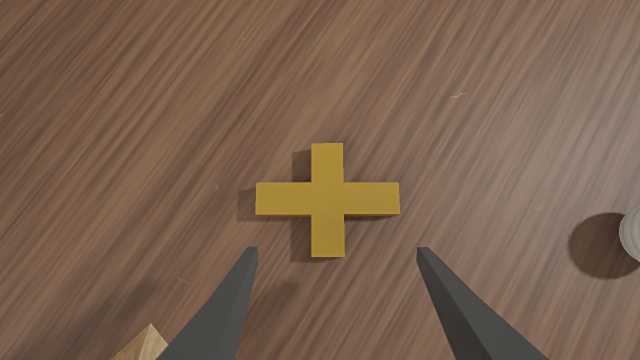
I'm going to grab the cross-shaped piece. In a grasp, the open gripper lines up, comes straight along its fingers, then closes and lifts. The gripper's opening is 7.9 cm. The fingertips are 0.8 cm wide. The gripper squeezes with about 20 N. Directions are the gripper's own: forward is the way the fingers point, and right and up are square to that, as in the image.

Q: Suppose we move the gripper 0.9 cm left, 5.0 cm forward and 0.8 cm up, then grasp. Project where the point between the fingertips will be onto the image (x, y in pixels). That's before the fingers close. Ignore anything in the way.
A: (319, 201)

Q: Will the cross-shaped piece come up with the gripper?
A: No.
